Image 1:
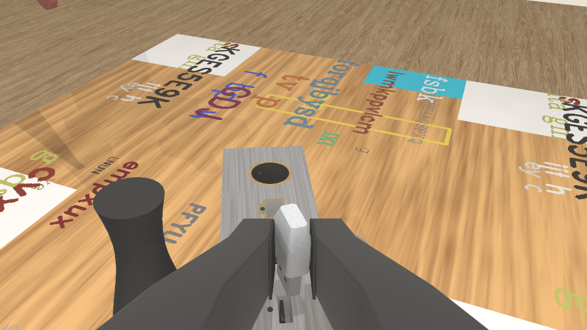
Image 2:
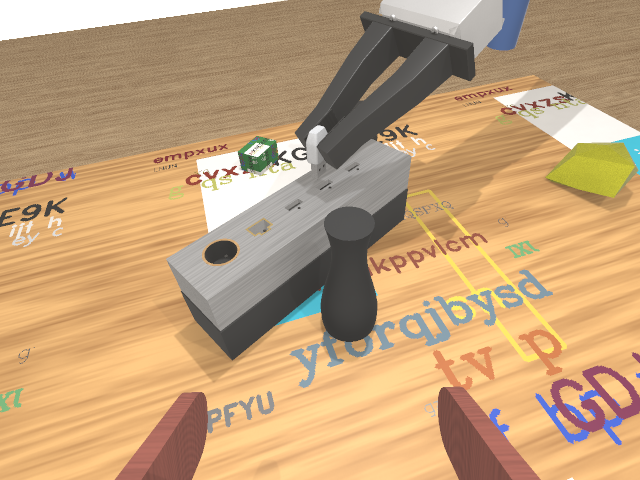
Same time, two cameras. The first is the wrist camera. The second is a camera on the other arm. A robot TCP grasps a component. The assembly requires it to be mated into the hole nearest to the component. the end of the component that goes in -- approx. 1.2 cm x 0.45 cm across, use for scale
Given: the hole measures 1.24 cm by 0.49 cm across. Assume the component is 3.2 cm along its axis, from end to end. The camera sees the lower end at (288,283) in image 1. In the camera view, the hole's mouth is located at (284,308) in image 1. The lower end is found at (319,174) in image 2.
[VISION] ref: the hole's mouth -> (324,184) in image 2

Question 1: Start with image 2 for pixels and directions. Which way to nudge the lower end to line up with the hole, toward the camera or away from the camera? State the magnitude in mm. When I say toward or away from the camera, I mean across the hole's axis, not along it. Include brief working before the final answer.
Image 2: lower end at (319,174), hole at (324,184)
Image 1: lower end at (288,283), hole at (284,308)
Let g be the gap along the axis, d the offset away from image 2's camera, and s the offset to the right in image 2
s ≈ -3.2 mm
In image 2 it looks 7.0 mm out along the axis: 0.8 g + 0.6 d = 7.0
In image 1 it looks 8.7 mm out along the axis: 0.64 g - 0.47 d - 0.61 s = 8.7
Solving: g = 9.7 mm, d = -1.2 mm
Final answer: away, 1.2 mm
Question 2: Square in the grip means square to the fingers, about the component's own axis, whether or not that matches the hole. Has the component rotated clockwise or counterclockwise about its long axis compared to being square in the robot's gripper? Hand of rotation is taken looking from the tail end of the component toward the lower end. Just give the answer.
counterclockwise
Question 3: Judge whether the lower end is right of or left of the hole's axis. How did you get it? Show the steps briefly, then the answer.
Lower end at (319,174), hole at (324,184)
Gap along the axis ≈ 9.6 mm
Pushed straight in, it lands at (319,186)
Its miss has a component of 4.7 px left
Scale that way ≈ 1.46 px/mm
Offset = 4.7 / 1.46 = 3.2 mm
Final answer: left
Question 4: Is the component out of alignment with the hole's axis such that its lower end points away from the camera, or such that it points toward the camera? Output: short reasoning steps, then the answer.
If it were straight, the component would be seen about 55° from end-on
It's seen about 58° from end-on
Its tail end leans 58 - 55 = 3° away from the camera, so its lower end points toward the camera
Final answer: toward
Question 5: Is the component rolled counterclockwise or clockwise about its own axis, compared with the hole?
counterclockwise
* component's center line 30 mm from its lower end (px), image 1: (293,219)
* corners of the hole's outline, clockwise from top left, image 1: (276,295), (290,294), (293,322), (279,323)
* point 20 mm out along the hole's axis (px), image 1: (285,268)
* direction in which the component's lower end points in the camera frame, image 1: [-0.06, 0.80, 0.59]
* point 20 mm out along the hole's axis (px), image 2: (323,159)
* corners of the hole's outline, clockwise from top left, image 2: (315,187), (328,179), (333,182), (320,190)
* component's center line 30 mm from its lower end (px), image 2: (317,132)
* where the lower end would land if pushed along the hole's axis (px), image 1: (287,301)
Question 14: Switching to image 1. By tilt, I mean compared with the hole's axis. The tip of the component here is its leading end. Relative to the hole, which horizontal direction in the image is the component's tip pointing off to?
Left
